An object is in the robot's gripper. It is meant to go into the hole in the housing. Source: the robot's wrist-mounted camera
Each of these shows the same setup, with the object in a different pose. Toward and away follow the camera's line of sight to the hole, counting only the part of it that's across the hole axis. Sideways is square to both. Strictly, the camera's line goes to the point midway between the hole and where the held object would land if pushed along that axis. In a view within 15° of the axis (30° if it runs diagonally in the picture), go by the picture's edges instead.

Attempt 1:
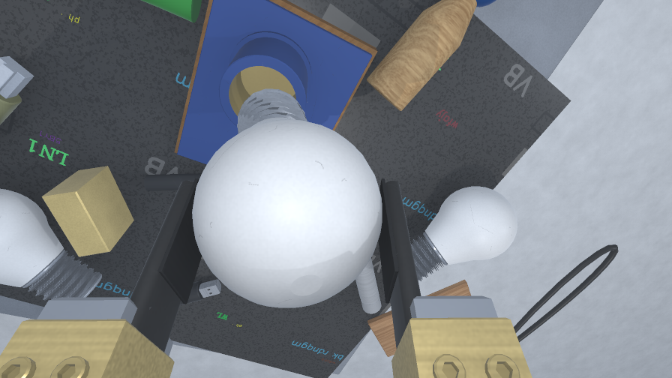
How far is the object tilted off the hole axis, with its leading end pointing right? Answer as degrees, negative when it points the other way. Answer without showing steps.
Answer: -11
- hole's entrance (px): (263, 99)

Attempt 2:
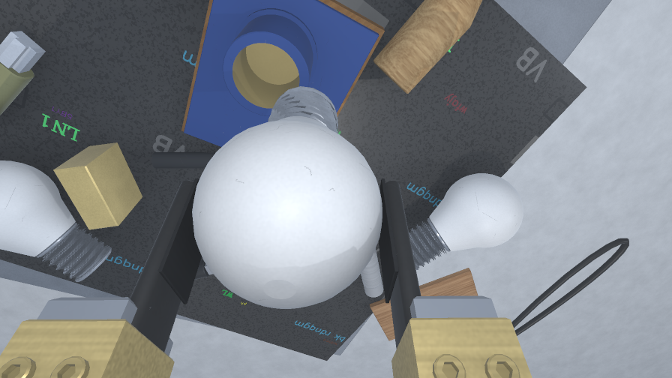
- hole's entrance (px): (266, 77)

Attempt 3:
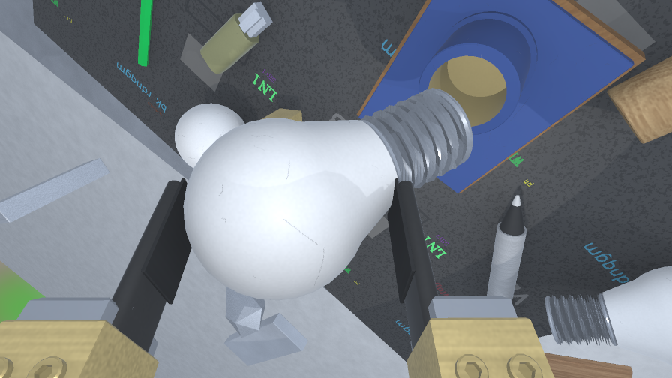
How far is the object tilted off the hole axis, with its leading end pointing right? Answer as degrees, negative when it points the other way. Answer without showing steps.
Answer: 29
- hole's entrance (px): (465, 93)

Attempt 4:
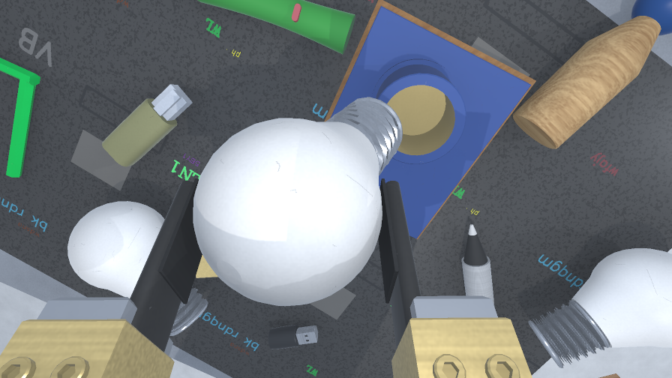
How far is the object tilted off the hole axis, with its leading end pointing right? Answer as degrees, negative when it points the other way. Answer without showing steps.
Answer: 19
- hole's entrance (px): (417, 121)
